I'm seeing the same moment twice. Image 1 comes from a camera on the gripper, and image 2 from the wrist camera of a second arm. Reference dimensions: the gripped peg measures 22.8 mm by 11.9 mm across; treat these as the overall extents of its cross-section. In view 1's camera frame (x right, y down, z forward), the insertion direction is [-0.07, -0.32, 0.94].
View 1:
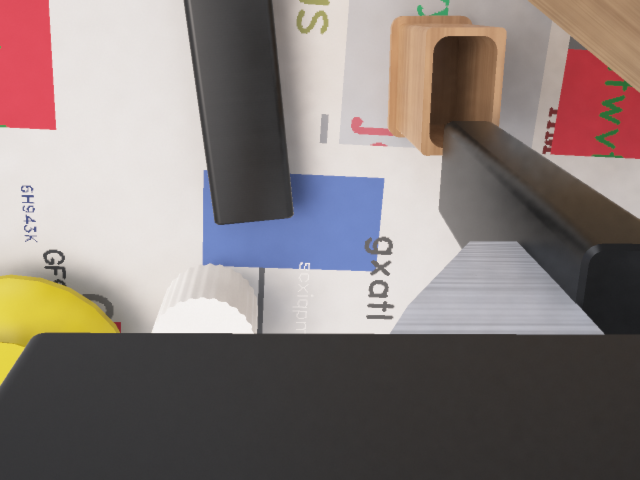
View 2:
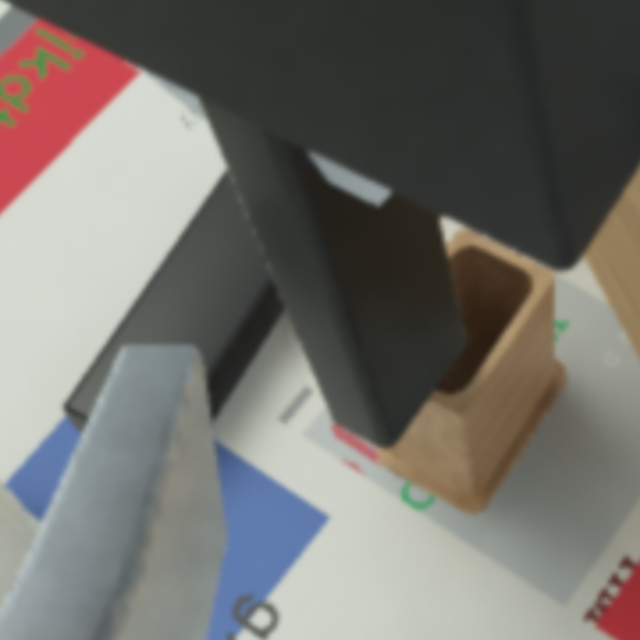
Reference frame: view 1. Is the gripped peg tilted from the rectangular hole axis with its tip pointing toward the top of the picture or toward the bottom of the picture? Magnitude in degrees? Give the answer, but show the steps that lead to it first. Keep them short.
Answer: Tip at (466, 169)
50 mm back along its center line: (528, 237)
If it were straight, that would be at (547, 238)
The difference has a component of 1.1 px toward the top of the picture
At about 5.79 px/mm, that's 1.1 / 5.79 = 0.2 mm
Its back end leans asin(0.2 / 50) = 0° that way
=> 0°
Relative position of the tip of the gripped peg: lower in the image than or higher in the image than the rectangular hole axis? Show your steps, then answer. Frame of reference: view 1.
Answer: Tip at (466, 169), rectangular hole at (462, 93)
Gap along the axis ≈ 7.1 mm
Pushed straight in, it lands at (458, 163)
Its miss has a component of 70.0 px toward the bottom of the picture
Scale that way ≈ 4.19 px/mm
Offset = 70.0 / 4.19 = 16.7 mm
=> Lower
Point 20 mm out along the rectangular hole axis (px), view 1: (488, 104)
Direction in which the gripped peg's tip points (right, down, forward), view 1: [-0.01, -0.32, 0.95]
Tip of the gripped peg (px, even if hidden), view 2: (400, 379)
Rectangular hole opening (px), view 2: (460, 318)
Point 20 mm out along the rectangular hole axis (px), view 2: (452, 253)
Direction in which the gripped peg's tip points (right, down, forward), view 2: [0.10, 0.50, 0.86]
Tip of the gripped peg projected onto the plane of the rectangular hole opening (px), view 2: (404, 399)
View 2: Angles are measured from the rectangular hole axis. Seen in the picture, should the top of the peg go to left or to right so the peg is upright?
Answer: right
